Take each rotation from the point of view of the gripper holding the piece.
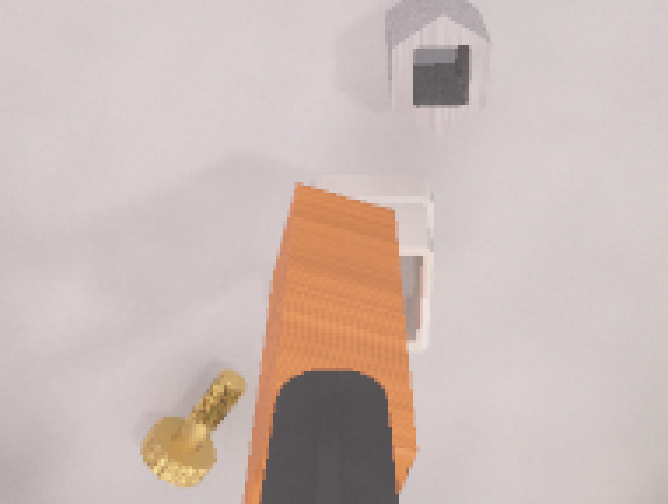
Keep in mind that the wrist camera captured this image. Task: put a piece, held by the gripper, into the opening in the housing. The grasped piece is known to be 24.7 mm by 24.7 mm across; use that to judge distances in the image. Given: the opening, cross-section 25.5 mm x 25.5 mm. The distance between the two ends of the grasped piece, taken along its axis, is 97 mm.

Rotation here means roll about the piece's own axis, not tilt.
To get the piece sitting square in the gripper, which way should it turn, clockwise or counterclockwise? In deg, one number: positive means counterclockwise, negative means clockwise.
16.2

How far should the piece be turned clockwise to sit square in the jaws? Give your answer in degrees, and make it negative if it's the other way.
-16.2

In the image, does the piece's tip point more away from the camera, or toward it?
away
